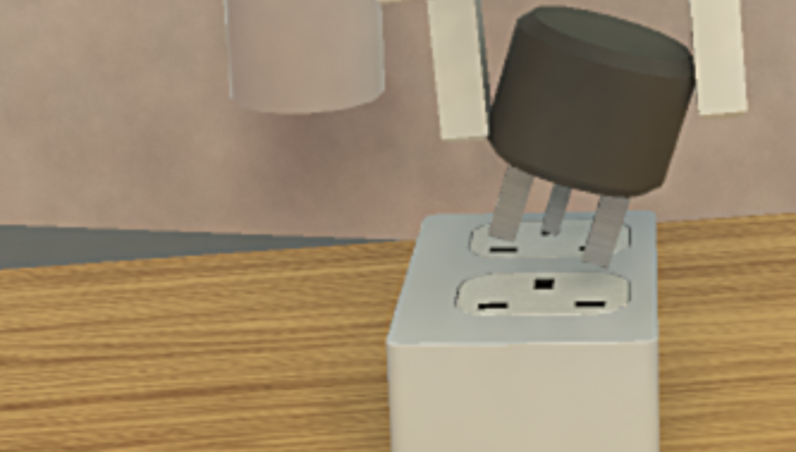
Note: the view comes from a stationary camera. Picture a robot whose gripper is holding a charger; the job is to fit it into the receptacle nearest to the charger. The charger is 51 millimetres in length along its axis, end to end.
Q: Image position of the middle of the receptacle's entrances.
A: (542, 293)
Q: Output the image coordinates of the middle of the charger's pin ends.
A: (548, 238)
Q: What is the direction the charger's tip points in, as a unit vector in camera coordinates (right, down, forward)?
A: [-0.23, 0.91, 0.35]
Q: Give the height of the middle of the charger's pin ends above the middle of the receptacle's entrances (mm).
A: 12.2 mm
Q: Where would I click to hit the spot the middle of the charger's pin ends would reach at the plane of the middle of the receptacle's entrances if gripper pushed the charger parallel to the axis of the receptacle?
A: (550, 288)
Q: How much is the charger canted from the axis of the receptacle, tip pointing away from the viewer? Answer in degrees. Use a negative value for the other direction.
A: 1
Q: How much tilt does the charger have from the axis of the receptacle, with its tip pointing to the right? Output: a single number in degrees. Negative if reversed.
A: -18
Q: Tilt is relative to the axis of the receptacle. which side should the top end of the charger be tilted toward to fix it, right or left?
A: left
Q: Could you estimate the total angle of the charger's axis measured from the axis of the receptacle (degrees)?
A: 18°
